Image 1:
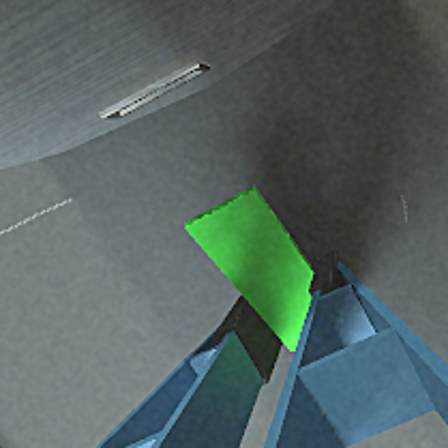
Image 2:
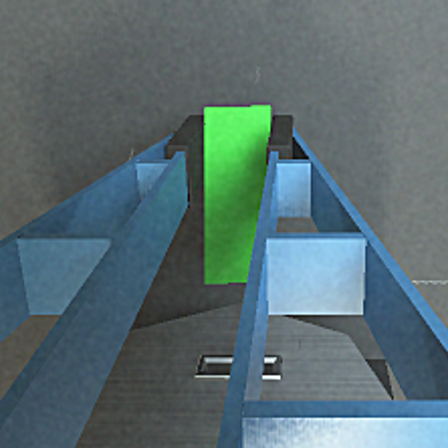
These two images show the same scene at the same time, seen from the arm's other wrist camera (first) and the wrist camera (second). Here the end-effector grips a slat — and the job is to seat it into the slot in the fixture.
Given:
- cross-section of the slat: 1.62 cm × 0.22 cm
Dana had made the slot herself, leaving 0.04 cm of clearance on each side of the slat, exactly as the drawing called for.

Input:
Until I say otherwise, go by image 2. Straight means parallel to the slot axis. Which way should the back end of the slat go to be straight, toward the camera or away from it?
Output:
Toward the camera, by 22°.
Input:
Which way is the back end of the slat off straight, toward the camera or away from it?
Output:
Away from the camera, by 22°.
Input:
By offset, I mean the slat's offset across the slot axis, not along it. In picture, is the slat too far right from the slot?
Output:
Yes
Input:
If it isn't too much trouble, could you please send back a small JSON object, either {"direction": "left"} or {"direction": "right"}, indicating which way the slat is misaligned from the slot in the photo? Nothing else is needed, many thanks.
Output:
{"direction": "right"}
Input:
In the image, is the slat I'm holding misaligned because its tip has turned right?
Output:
No
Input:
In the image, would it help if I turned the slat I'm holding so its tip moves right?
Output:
Yes
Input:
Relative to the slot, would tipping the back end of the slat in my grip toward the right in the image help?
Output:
No
